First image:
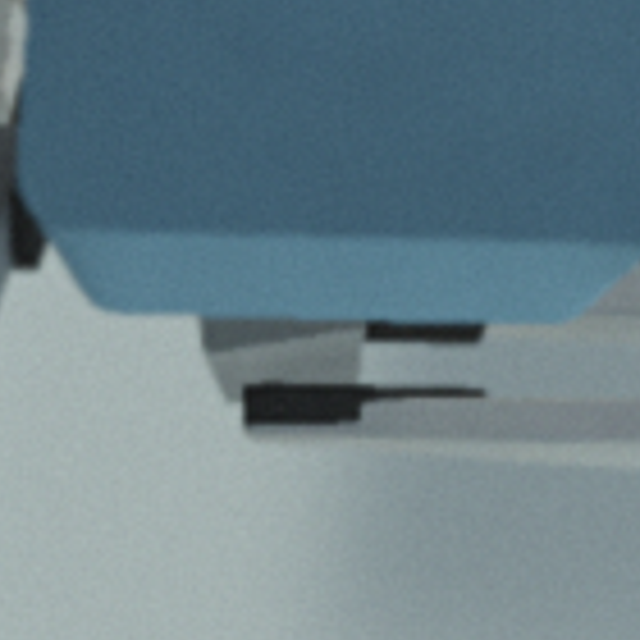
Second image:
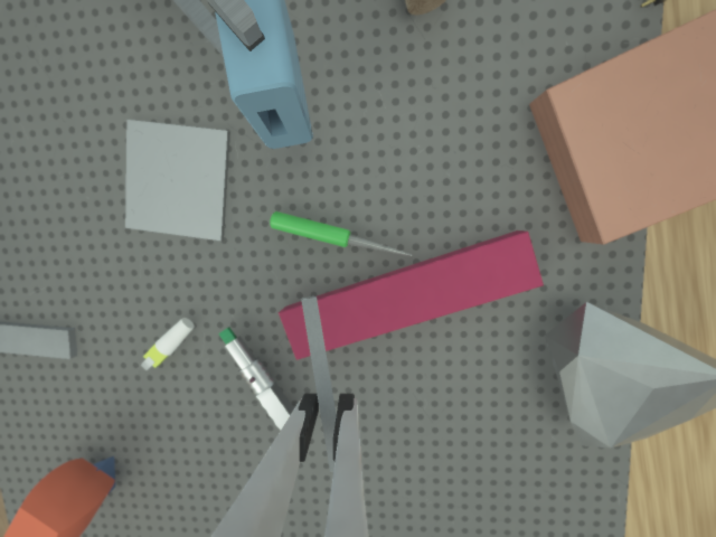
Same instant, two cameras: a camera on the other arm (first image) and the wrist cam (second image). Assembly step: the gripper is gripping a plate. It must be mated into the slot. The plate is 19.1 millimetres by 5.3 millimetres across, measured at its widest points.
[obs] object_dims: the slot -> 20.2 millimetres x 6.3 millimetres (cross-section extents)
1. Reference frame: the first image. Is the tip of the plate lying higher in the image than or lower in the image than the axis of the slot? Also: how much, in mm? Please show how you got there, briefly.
Leading end at [280, 319], slot at [338, 229]
Gap along the axis ≈ 64.2 mm
Pushed straight in, it lands at [285, 228]
Its miss has a component of 0.7 px up in the image
Scale that way ≈ 11.28 px/mm
Offset = 0.7 / 11.28 = 0.1 mm
=> 0.1 mm higher

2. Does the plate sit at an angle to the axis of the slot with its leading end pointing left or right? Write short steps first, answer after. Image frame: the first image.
Leading end at [280, 319]
50 mm back along its center line: [289, 369]
If it were straight, that would be at [278, 364]
The difference has a component of 11.1 px right
At about 7.12 px/mm, that's 11.1 / 7.12 = 1.6 mm
Its rear end leans asin(1.6 / 50) = 2° that way, so its leading end points left
=> left

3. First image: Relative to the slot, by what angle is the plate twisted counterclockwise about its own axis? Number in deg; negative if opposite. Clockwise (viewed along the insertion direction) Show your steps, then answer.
Across its leading end, its midline runs from [200, 332] to [361, 306]
Matched to the slot, that would run from [199, 318] to [362, 321]
So it's rolled about 10° clockwise
=> -10

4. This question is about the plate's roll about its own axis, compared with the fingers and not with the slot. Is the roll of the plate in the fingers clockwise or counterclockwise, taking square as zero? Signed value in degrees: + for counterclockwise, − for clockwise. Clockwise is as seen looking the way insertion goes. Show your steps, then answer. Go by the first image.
Across its leading end, its midline runs from [200, 332] to [361, 306]
Square in the fingers, that would run from [199, 318] to [362, 321]
So it's rolled about 10° clockwise
=> -10

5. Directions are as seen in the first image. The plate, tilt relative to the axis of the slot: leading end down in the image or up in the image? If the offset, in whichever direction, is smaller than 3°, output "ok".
ok
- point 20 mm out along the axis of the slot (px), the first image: [331, 263]
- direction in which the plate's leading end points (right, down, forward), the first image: [-0.02, -0.24, -0.97]
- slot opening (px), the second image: [273, 124]
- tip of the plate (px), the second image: [308, 297]
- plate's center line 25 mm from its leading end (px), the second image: [319, 363]
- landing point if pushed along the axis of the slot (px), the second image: [276, 129]

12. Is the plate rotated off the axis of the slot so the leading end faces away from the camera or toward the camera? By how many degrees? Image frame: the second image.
2° away

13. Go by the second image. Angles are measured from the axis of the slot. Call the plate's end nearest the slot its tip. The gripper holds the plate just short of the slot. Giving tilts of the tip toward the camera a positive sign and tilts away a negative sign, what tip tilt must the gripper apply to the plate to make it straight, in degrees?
+2°
